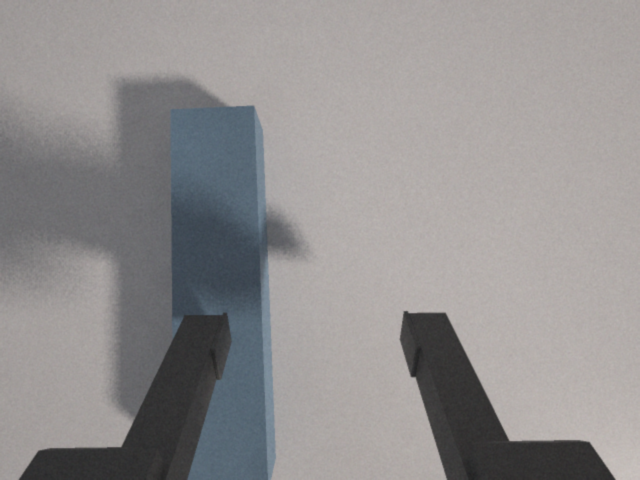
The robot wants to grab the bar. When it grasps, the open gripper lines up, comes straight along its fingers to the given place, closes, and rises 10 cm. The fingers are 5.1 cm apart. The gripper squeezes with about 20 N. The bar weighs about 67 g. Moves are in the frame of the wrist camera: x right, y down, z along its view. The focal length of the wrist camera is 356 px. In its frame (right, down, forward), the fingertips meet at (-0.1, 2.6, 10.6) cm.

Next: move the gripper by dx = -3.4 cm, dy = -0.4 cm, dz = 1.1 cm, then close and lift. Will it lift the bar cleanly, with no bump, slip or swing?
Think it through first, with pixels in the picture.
Open fingertips: (134, 306) and (289, 304)
Their height above the table: 1.9 cm
Way in: clear.
The fingers overlap it by 0.7 cm from their tips.
Width at the pads: 2.8 cm
Once gripped, the pads press on it head-on.
Weight: about 67 g
Center of mass: (224, 288)
The pads can hold that.
Answer: Yes.

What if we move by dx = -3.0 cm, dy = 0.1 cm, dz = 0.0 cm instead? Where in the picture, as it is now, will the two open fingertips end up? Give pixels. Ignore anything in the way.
(129, 328) and (301, 327)

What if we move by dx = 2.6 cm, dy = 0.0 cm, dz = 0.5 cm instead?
(316, 323) and (479, 321)

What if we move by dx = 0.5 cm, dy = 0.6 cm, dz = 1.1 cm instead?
(253, 336) and (408, 334)

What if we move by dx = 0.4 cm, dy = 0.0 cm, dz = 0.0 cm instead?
(242, 327) and (413, 325)

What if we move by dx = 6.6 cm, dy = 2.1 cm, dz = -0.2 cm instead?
(455, 400) and (629, 397)
